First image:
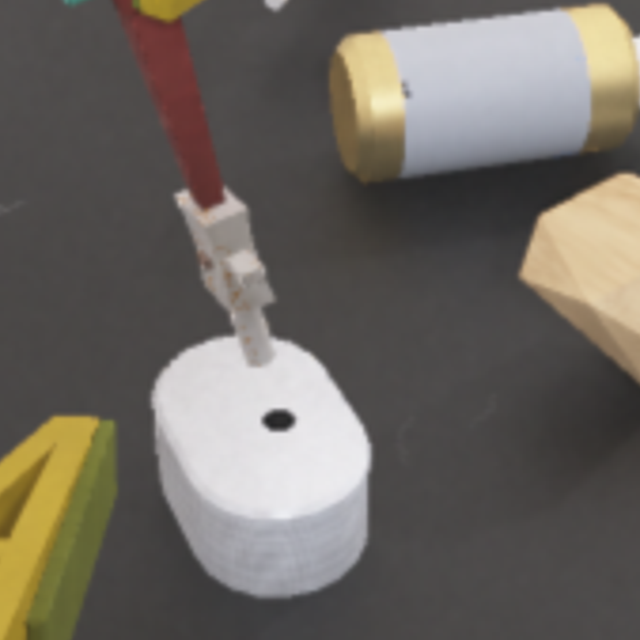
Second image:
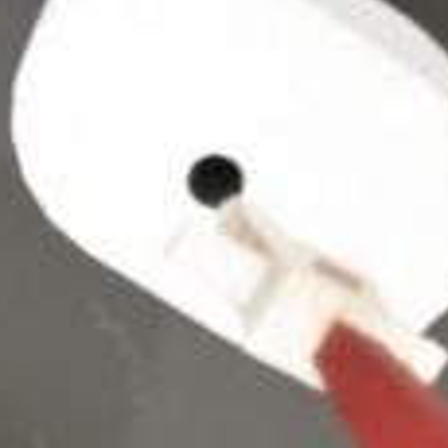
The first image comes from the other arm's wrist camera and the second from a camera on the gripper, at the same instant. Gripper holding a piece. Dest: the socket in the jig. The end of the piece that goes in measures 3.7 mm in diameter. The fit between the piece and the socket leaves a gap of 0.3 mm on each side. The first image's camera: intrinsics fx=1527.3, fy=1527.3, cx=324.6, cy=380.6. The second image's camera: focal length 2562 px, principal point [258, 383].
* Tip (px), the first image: [261, 359]
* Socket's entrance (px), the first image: [279, 420]
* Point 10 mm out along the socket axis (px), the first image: [277, 359]
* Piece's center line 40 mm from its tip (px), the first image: [158, 43]
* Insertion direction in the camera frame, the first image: [0.00, 0.74, 0.68]
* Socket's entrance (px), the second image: [215, 181]
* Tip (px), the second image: [241, 221]
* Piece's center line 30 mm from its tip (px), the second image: [399, 415]
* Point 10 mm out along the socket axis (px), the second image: [210, 232]
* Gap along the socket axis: 9 mm
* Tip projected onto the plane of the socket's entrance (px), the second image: [244, 174]
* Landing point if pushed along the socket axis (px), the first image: [263, 417]
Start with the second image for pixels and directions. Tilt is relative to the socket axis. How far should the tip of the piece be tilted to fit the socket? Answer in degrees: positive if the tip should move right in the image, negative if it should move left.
+18°
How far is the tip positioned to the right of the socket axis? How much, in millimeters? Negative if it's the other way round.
2
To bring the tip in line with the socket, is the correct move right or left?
Left
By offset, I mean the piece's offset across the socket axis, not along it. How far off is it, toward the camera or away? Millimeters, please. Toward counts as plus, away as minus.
+1 mm
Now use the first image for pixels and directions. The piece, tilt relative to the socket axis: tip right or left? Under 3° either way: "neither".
Right
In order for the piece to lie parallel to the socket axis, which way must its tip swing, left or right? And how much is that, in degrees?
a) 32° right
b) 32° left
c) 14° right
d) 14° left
d
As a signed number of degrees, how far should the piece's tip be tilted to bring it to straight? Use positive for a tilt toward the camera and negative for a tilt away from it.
-11°
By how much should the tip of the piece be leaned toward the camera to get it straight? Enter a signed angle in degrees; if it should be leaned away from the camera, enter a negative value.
-11°
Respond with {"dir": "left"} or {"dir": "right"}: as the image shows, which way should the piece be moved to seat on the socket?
{"dir": "right"}
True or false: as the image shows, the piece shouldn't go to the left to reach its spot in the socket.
True
